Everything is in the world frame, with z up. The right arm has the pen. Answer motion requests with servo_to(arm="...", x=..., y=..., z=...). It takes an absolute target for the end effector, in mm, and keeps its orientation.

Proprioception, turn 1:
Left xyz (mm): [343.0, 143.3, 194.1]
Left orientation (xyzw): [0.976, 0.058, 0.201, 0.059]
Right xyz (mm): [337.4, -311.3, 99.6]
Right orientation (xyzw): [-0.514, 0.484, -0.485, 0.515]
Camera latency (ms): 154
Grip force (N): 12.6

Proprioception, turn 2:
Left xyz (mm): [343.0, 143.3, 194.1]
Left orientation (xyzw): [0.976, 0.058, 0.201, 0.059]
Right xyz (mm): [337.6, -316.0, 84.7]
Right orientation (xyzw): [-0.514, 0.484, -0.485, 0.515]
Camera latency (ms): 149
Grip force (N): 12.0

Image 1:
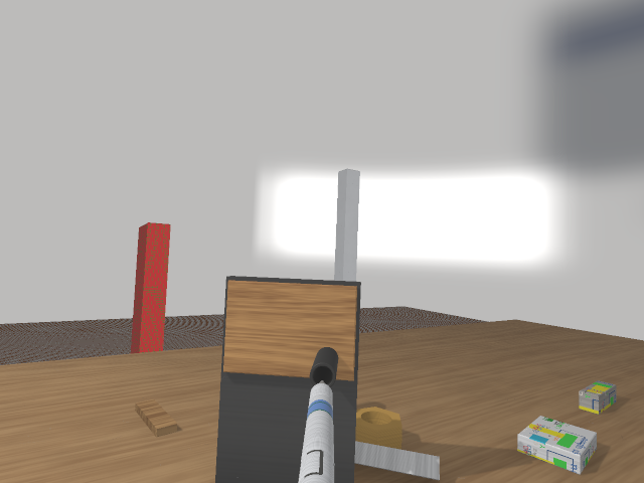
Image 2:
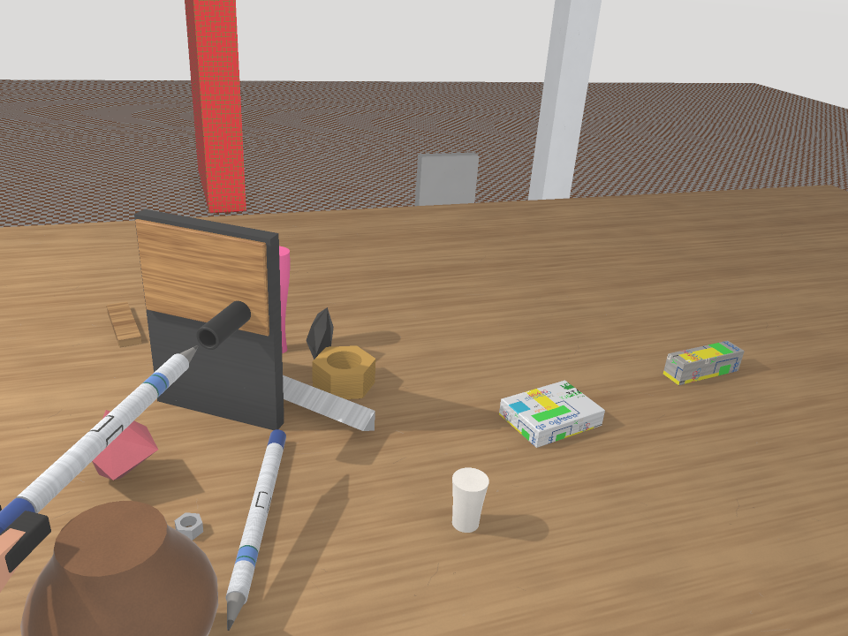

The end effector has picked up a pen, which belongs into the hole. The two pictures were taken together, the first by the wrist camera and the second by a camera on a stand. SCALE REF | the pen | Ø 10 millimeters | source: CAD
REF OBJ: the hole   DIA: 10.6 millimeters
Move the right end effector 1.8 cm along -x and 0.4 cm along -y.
servo_to(arm="right", x=319.6, y=-320.0, z=84.7)
